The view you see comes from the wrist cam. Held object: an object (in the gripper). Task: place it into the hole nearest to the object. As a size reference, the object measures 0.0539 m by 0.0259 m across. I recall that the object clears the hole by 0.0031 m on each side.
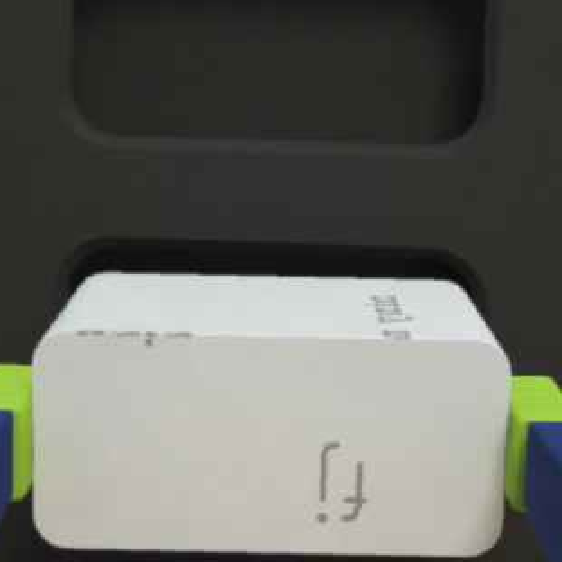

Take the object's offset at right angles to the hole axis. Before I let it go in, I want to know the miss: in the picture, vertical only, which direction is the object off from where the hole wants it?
Up
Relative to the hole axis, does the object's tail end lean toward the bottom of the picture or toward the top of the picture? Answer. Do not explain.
Down
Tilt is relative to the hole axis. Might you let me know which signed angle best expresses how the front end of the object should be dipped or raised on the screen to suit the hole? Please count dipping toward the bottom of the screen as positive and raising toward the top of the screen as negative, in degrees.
+4°
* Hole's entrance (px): [266, 362]
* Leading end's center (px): [271, 368]
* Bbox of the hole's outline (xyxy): [62, 246, 477, 479]
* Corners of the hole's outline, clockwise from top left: [65, 246], [477, 261], [469, 479], [62, 459]
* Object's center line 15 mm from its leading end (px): [271, 406]
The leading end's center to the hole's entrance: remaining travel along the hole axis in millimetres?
Unclear when looking along the axis: roughly 0 to 18 mm. A look from the side would settle it.
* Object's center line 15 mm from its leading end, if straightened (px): [262, 398]
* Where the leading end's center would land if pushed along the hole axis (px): [277, 352]
